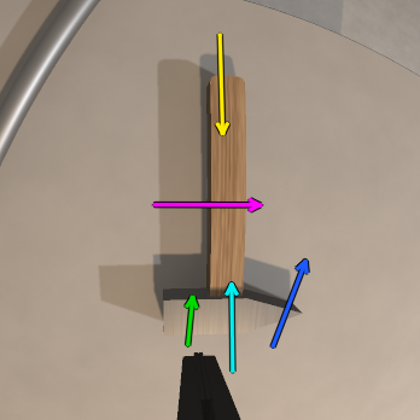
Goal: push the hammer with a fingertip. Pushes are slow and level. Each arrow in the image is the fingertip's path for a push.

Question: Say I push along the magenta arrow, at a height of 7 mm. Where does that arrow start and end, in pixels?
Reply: From (154, 204) to (260, 205)

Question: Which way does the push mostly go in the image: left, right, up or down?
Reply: right

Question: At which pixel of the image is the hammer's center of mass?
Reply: (220, 299)

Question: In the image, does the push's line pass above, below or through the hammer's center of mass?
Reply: Above it

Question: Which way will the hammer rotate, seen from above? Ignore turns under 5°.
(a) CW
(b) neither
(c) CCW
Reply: a
